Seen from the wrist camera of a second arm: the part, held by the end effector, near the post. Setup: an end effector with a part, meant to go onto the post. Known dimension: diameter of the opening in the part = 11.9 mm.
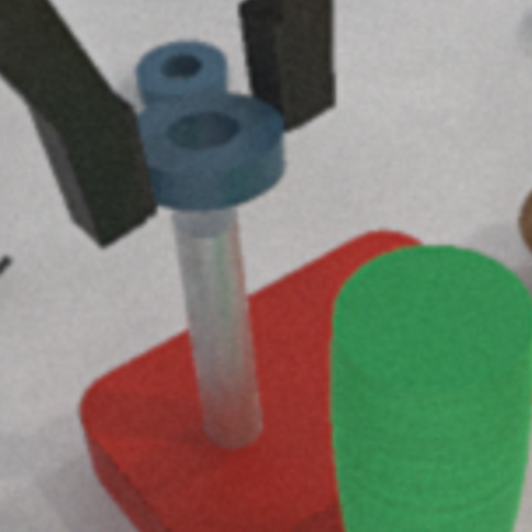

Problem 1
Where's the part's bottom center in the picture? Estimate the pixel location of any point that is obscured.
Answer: (206, 168)
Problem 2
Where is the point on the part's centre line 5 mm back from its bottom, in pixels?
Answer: (203, 142)
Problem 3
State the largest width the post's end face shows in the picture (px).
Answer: 66 px
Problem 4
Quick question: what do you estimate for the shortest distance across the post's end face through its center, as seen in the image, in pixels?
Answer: 44 px
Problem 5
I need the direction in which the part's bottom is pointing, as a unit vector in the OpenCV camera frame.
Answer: [0.02, 0.83, 0.56]
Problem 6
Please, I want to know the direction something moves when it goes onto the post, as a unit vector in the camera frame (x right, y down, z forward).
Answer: [0.02, 0.74, 0.67]
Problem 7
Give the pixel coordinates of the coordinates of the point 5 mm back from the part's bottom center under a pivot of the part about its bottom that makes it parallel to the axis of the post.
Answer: (203, 144)
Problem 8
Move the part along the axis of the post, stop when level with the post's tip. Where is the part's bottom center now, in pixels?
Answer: (213, 223)
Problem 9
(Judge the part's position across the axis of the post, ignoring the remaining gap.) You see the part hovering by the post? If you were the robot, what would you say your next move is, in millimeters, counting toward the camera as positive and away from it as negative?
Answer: -2 mm
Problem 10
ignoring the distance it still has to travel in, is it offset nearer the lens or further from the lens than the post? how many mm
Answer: nearer the lens, 2 mm
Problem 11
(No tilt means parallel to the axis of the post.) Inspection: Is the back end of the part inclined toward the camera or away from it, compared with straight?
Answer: The back end is inclined 8° away from the camera.
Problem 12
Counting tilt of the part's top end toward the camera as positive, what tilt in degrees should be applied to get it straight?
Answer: 8°
